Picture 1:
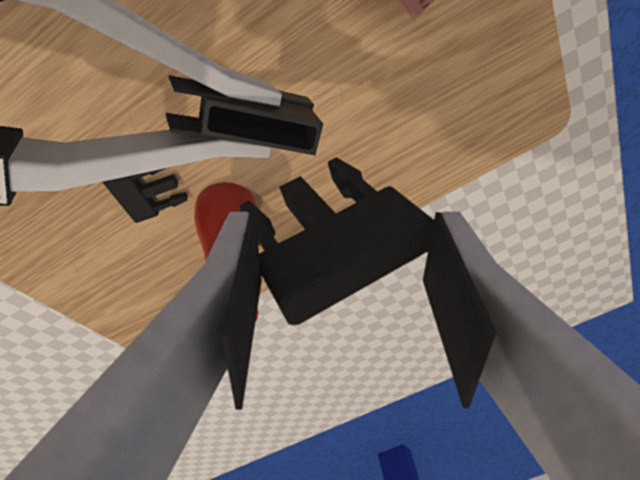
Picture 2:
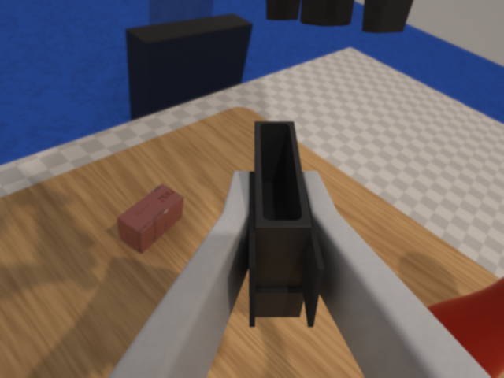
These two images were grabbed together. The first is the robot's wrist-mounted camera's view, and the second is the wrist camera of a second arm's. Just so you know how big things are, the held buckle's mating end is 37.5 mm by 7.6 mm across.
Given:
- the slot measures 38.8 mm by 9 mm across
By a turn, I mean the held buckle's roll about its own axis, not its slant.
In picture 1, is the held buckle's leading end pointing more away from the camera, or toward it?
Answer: away

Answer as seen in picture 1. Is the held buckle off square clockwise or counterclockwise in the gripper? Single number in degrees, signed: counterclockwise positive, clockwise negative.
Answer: 16.4
